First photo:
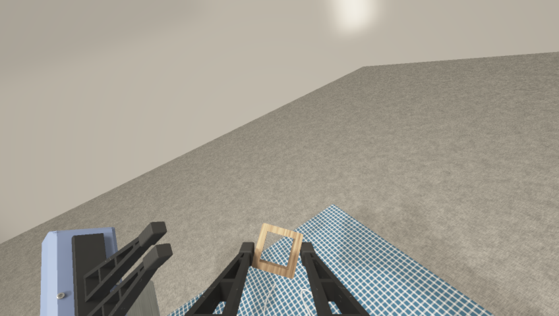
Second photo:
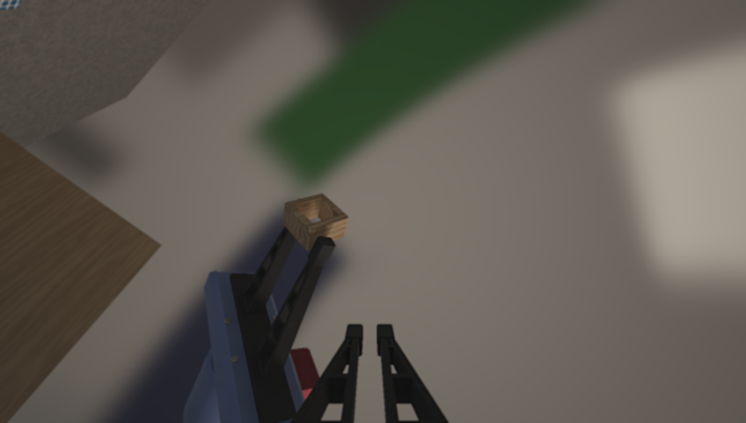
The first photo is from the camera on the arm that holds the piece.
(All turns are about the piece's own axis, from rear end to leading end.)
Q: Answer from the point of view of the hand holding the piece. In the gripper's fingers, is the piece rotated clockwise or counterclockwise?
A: Clockwise

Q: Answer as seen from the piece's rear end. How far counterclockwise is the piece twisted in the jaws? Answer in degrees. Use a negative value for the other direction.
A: -15

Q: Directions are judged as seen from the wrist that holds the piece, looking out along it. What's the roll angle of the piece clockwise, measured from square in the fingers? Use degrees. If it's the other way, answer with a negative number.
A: +15

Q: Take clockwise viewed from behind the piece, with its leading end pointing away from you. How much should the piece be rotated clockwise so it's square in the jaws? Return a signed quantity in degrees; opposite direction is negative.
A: -15
